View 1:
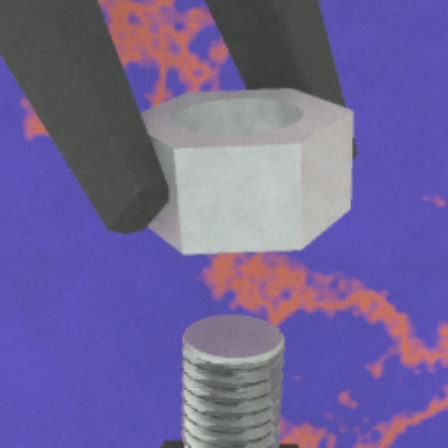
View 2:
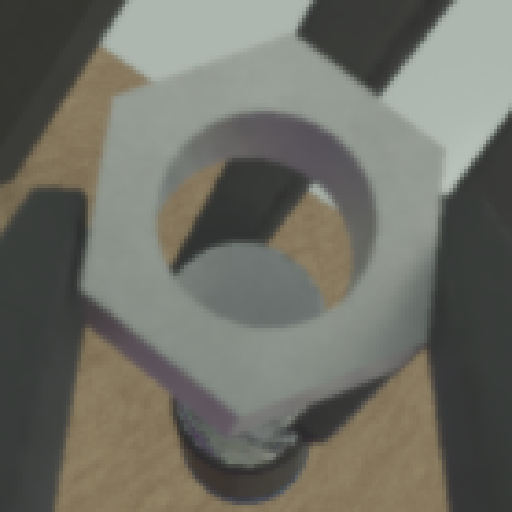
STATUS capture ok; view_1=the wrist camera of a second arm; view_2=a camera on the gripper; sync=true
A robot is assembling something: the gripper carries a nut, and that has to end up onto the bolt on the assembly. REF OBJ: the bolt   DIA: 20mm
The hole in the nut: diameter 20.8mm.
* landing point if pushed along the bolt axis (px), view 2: (250, 302)
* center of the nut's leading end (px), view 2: (250, 256)
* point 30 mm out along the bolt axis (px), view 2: (243, 269)
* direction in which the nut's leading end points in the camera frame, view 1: [0.04, 0.85, 0.53]
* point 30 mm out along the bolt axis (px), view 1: (238, 179)
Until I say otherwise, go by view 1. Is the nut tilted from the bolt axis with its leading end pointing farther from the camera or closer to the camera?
farther
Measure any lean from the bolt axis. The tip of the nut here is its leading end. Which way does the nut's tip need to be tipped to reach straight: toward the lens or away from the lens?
Toward the lens, by 3°.
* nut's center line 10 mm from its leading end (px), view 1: (240, 157)
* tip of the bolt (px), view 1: (233, 335)
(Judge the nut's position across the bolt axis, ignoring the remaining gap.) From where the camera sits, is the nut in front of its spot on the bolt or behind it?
in front
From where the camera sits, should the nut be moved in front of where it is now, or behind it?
behind
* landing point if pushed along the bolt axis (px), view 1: (238, 341)
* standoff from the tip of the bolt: 24.6 mm
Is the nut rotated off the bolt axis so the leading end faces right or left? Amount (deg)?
4 degrees right
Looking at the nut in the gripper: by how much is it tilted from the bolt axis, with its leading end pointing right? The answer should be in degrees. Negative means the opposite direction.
4
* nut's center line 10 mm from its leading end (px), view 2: (260, 234)
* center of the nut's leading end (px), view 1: (242, 214)
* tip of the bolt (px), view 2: (243, 324)
